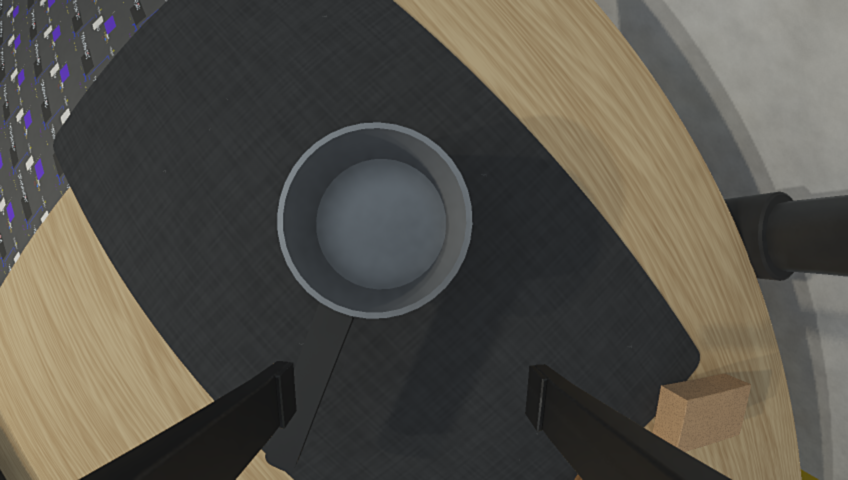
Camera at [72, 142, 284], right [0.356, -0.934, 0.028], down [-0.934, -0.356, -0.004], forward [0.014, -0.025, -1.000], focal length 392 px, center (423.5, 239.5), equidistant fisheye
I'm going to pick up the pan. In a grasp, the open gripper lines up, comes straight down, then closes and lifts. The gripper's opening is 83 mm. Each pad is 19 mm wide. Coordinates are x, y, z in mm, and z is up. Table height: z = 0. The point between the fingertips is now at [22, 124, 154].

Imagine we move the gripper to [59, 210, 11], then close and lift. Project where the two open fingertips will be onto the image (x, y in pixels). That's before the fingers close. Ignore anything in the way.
[262, 223] and [374, 224]

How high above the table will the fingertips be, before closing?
11 mm

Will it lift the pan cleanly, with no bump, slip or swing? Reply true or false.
true
